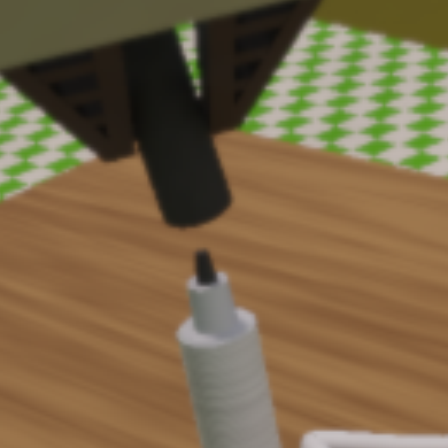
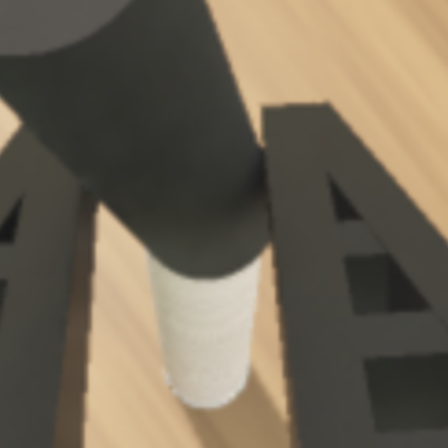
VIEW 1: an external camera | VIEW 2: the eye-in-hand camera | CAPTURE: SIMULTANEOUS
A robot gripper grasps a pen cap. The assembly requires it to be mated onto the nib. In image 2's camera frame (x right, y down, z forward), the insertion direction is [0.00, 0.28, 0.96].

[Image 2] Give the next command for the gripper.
Swing the pen cap's back end 7° right and 5° away from the camera, pivoting on its lower end. Move the pen cap 10 mm away from the camera. Then slide it straight on.
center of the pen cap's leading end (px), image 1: (198, 209)
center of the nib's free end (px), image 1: (201, 251)
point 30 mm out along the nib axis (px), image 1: (164, 71)
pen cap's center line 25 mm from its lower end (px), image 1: (147, 61)
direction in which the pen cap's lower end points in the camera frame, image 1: [0.22, 0.85, 0.48]
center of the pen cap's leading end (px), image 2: (207, 210)
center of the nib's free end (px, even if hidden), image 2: (200, 130)
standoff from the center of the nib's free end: 11 mm
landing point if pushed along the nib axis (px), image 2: (207, 248)
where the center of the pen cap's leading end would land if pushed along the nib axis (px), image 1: (212, 277)
